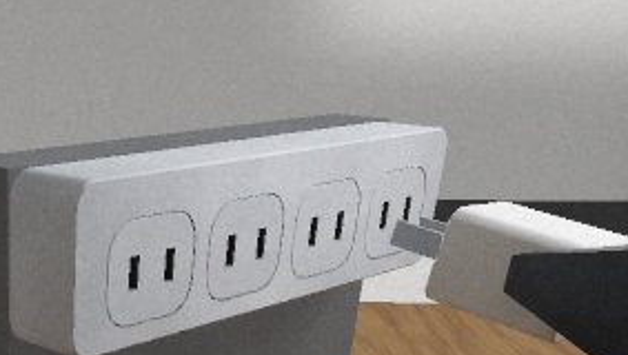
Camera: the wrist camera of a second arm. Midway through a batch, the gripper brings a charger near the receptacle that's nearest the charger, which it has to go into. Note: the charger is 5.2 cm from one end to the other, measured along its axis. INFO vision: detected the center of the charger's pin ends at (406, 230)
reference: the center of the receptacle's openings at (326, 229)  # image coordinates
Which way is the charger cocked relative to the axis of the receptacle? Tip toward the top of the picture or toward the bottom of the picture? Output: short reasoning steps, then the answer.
Tip at (406, 230)
20 mm back along its center line: (474, 252)
If it were straight, that would be at (477, 242)
The difference has a component of 10.6 px toward the bottom of the picture
At about 4.26 px/mm, that's 10.6 / 4.26 = 2.5 mm
Its tail end leans asin(2.5 / 20) = 7° that way, so its tip points toward the top of the picture
Answer: Up

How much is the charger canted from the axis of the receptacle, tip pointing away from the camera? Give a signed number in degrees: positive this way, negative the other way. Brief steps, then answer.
If it were straight, the charger would be seen about 62° from end-on
It's seen about 64° from end-on
Its tail end leans 64 - 62 = 2° further from the camera, so its tip points nearer to the camera
Answer: -2
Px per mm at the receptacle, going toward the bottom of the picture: 3.9
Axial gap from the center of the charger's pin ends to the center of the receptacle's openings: 22.2 mm
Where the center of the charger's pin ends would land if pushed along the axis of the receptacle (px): (334, 218)
